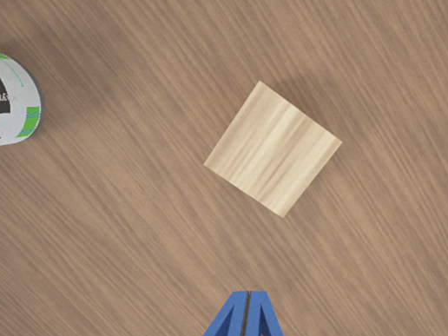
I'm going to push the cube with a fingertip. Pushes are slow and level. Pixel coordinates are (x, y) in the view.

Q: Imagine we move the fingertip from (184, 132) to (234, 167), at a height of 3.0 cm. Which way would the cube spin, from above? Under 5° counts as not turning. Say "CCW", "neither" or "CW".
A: CCW

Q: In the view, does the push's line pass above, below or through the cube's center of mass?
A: Below it

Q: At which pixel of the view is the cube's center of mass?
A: (272, 145)

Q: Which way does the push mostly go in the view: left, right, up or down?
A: right
